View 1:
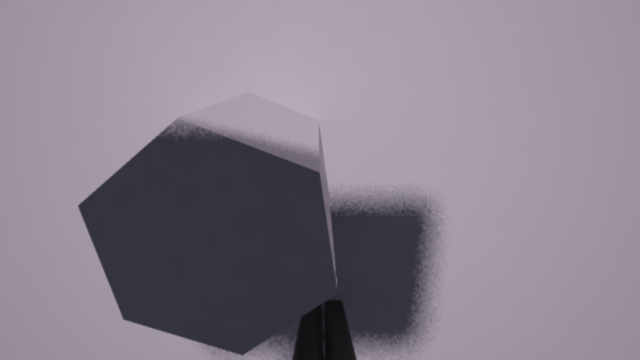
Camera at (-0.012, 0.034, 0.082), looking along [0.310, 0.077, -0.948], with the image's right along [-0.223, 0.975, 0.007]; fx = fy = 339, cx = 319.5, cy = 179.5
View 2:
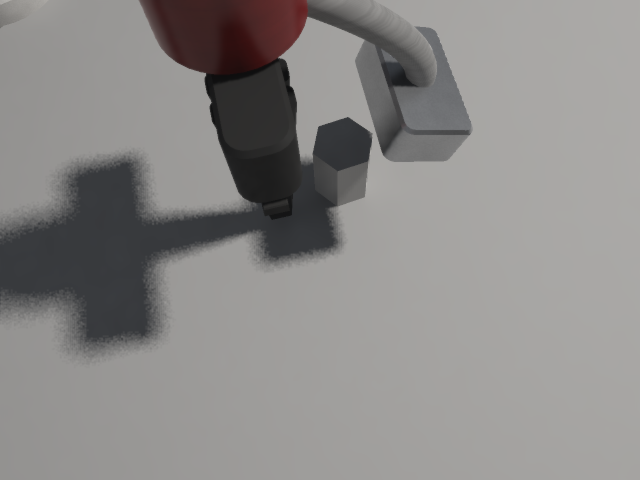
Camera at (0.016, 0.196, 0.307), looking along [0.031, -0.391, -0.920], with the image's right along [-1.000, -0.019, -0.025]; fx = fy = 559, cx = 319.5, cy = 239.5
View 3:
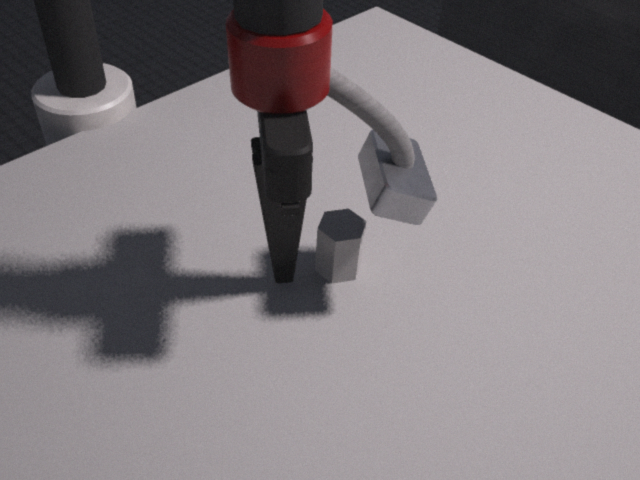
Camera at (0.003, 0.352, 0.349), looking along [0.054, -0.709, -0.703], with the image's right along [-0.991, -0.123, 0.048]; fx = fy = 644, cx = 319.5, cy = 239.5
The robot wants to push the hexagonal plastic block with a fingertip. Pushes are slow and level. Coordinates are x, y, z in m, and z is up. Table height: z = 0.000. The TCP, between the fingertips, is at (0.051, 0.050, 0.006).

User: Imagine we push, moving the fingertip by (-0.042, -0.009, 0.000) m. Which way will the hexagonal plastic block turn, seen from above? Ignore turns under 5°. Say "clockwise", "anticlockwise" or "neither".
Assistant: anticlockwise
